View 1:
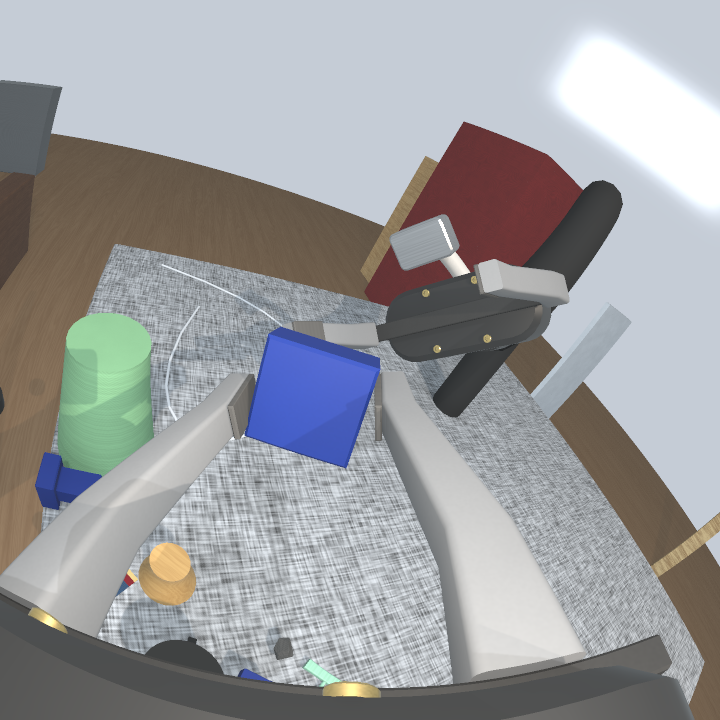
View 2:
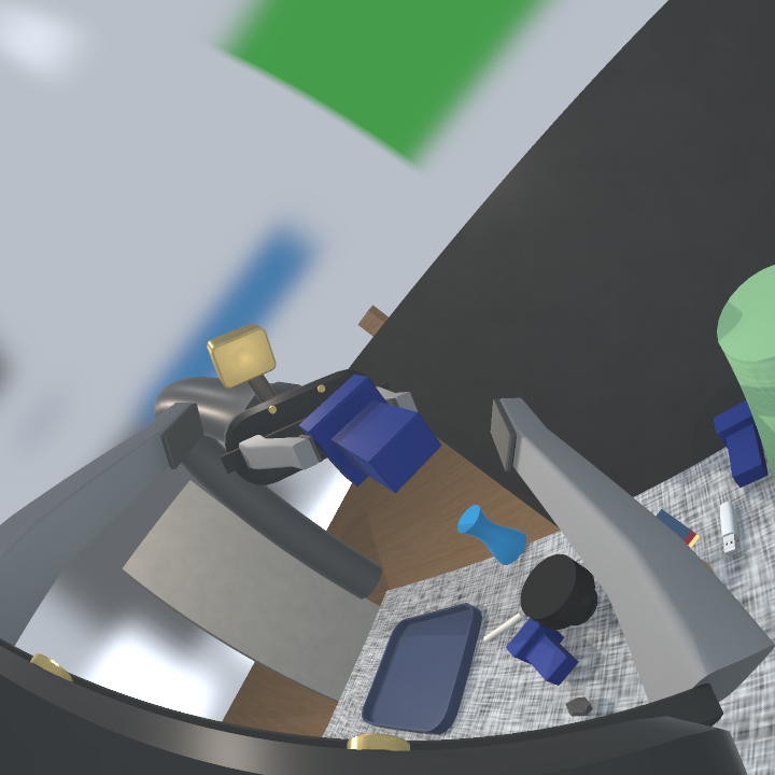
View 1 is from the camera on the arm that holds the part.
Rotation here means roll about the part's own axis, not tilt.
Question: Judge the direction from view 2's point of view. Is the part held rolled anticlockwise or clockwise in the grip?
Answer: anticlockwise

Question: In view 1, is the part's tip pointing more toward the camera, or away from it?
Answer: away

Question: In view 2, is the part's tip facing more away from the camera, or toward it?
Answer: toward
